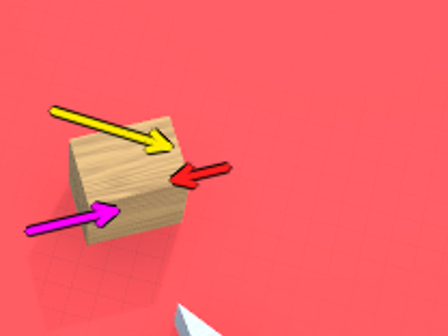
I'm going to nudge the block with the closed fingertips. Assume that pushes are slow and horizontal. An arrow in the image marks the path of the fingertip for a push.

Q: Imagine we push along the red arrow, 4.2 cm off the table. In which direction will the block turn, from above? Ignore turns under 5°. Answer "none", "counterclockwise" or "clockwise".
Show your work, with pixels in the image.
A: The push goes from (227, 167) to (174, 179).
In the image, it goes mostly left.
The center of mass is at (127, 182). Projected to the push's height, it's at (128, 169).
The push's line passes below the center of mass.
Pushing left, below the center of mass, turns it clockwise.
Answer: clockwise
